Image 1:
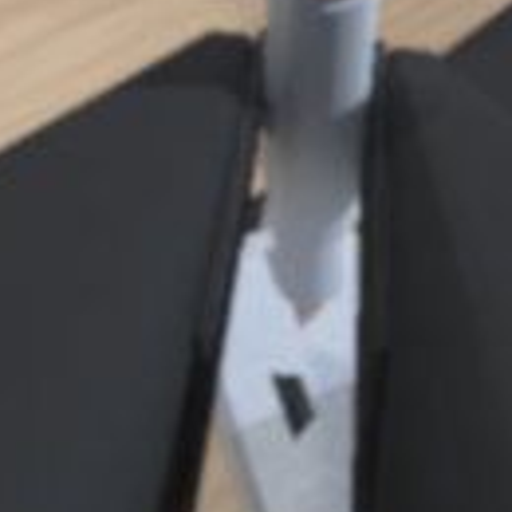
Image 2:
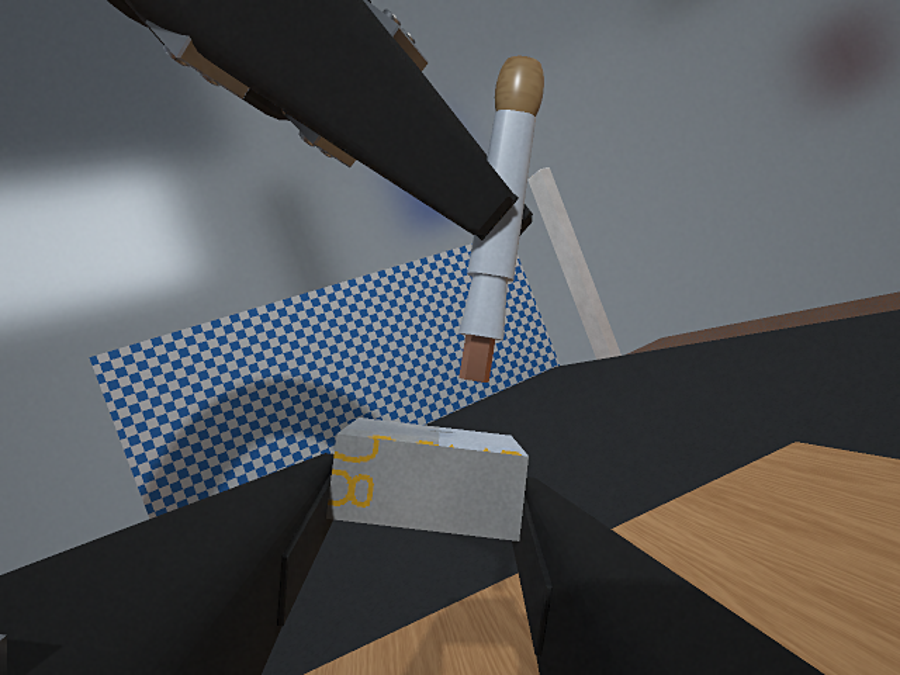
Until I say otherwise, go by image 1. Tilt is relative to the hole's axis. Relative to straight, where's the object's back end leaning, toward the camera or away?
It's leaning away from the camera.
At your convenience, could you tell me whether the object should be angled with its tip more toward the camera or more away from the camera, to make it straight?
Away
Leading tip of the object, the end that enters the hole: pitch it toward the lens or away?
Away
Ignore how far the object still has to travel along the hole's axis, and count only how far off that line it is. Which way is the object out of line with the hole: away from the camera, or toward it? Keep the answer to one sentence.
It is out of line away from the camera.
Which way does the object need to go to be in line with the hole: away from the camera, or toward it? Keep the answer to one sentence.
It needs to go toward the camera.
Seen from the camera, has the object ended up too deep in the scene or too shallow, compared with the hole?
Too deep
